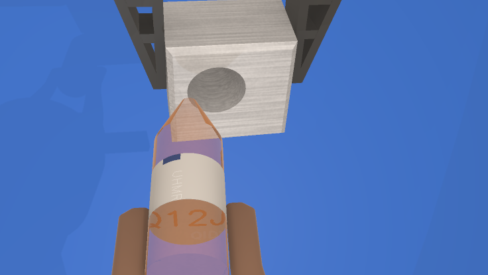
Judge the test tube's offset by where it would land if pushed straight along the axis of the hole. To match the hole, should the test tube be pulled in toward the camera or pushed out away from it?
Pushed out
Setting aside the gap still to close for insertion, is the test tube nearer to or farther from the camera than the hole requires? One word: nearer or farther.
nearer
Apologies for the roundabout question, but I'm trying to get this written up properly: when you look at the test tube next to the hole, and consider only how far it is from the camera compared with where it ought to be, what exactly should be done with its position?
Move it farther from the camera
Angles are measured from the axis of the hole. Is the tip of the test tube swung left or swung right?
It's swung right.
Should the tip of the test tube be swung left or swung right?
It should be swung left.
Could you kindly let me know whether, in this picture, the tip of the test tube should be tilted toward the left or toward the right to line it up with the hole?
The tip should be tilted toward the left.
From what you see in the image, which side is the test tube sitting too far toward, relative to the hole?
The left
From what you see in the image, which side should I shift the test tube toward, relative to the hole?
The right
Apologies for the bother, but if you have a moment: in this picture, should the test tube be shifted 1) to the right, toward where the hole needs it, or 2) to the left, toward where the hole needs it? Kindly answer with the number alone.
1
